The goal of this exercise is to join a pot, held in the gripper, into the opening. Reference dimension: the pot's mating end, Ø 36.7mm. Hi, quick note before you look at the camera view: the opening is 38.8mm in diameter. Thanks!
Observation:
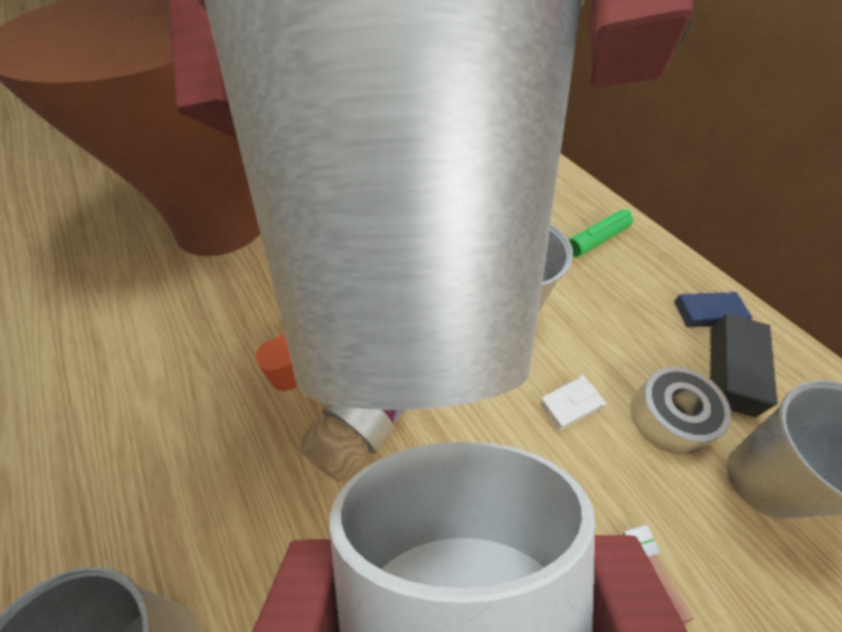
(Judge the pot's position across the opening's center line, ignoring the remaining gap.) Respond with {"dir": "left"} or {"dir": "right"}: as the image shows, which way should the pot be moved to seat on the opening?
{"dir": "right"}

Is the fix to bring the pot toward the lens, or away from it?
Toward the lens, 2 mm.
